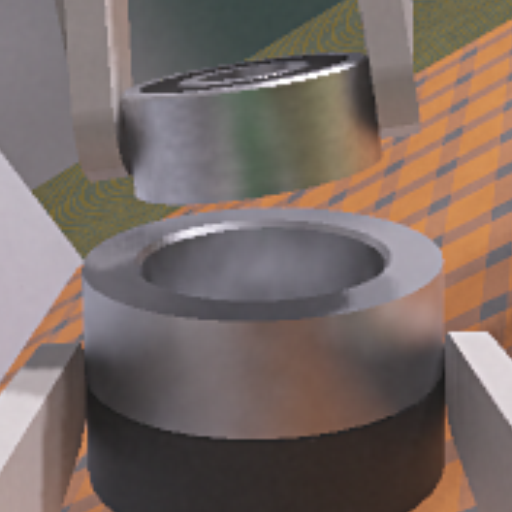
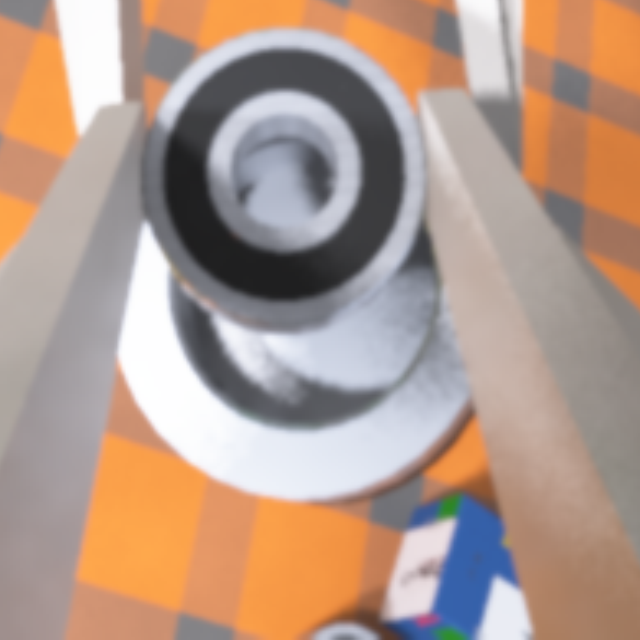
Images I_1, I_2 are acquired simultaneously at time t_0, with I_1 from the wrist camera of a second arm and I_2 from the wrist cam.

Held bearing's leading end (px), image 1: (259, 172)
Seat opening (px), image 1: (263, 256)
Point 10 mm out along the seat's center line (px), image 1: (261, 171)
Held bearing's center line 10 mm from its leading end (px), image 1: (245, 83)
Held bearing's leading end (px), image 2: (285, 188)
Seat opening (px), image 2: (303, 274)
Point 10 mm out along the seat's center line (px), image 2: (290, 257)
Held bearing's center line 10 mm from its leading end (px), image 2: (284, 171)
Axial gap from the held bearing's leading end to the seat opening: 11.5 mm
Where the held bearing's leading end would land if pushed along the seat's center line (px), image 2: (299, 210)
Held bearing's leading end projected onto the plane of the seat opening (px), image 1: (261, 274)

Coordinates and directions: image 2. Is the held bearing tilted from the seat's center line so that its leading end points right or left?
Left

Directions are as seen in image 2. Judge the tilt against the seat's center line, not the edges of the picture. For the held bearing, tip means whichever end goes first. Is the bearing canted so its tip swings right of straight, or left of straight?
Left

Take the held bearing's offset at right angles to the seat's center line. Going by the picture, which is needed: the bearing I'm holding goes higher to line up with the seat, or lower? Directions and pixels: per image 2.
lower

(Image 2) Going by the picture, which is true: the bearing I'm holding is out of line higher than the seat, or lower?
higher

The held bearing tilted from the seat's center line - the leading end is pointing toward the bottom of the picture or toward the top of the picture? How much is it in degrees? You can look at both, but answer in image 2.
Up, 3 deg

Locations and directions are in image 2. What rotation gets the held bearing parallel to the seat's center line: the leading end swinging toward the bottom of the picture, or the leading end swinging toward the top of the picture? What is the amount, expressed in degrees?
Down, 3 deg
